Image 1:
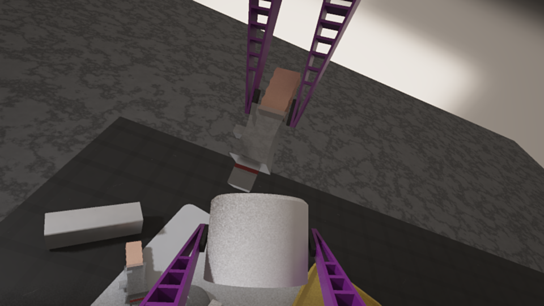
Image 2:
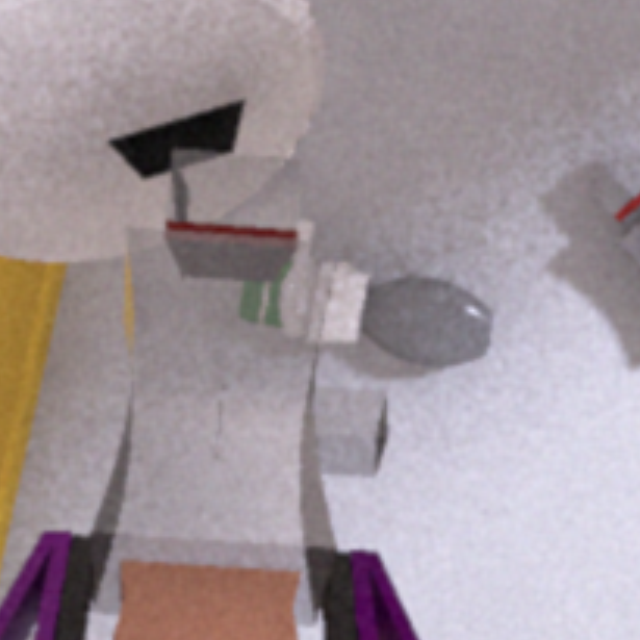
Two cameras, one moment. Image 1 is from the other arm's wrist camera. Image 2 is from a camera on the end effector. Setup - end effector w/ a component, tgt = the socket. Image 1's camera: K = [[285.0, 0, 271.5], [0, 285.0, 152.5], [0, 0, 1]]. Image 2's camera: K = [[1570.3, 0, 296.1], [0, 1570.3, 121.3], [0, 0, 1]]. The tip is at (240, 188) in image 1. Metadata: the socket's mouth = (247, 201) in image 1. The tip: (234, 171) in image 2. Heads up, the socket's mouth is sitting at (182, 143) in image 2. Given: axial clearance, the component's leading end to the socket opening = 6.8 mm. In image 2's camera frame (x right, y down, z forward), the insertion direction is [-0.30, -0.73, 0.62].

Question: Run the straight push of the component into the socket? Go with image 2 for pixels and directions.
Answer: No. Tilt the component's rear end 19° right, pivoting on its tip. Turn it 11° counterclockwise, as seen from its rear end. Shift the component 4.6 mm left. Then guide it straight in.
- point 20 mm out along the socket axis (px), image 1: (249, 166)
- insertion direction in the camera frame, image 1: [-0.04, 0.96, -0.29]
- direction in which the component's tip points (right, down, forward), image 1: [-0.36, 0.89, -0.29]
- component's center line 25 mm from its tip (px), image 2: (223, 361)
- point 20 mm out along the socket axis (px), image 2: (228, 276)
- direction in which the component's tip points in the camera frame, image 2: [0.03, -0.78, 0.63]
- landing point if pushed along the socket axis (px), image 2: (219, 129)
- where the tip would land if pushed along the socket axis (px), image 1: (239, 200)

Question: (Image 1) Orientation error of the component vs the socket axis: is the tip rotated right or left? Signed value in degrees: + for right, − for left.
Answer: -19

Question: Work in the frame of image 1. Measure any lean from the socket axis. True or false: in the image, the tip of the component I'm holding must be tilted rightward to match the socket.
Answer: True
